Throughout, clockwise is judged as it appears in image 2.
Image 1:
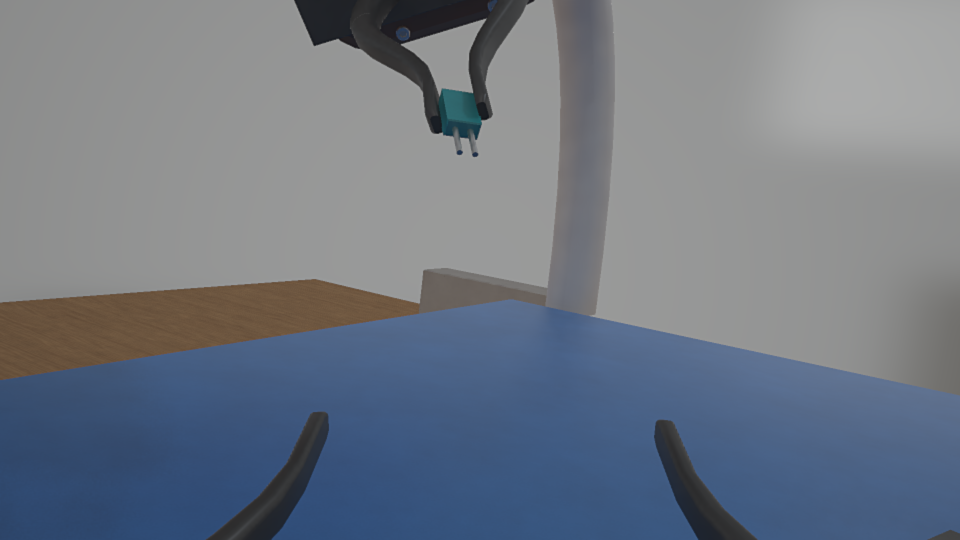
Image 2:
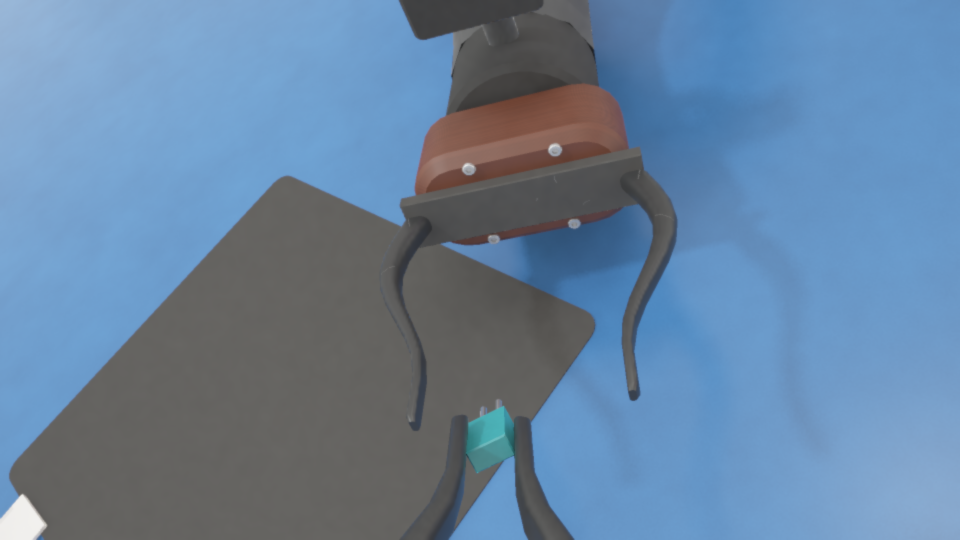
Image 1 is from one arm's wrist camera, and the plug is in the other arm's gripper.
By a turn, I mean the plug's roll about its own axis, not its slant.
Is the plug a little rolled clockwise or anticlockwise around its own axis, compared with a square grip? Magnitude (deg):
29° anticlockwise
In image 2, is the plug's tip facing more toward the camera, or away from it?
away
